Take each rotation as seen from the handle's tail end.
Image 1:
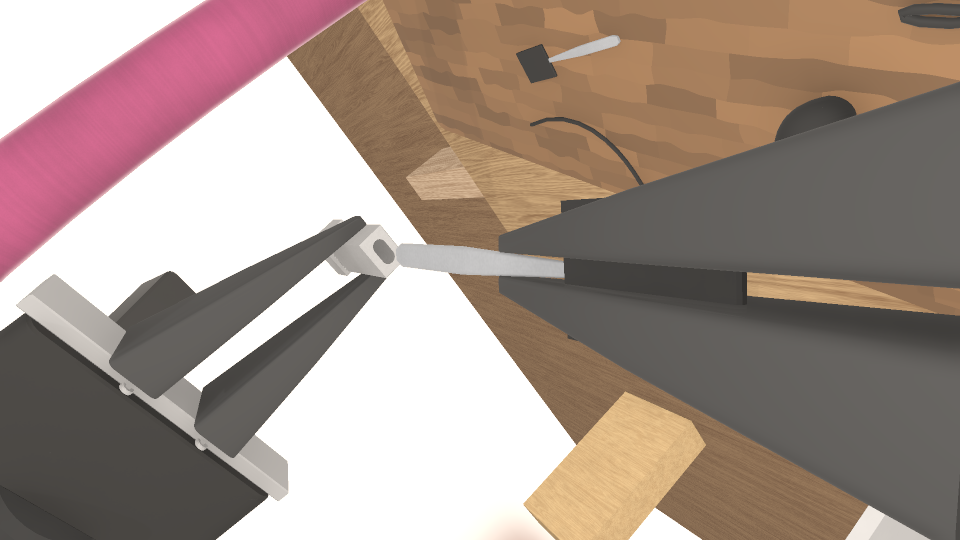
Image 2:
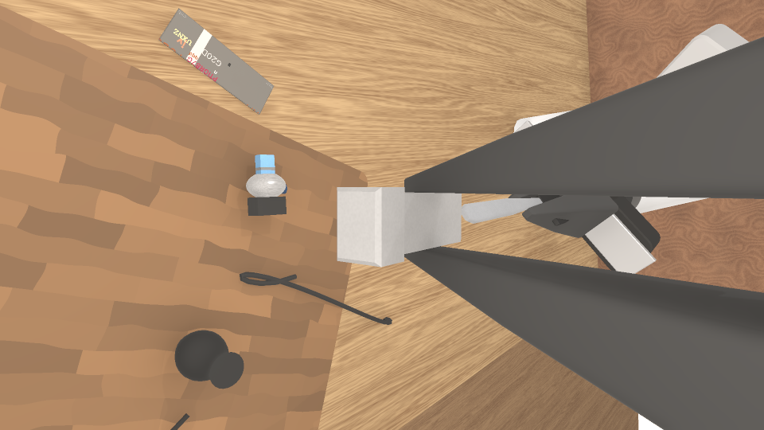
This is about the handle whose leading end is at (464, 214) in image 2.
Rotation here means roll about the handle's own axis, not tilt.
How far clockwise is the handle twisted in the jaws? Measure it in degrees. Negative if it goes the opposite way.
-4
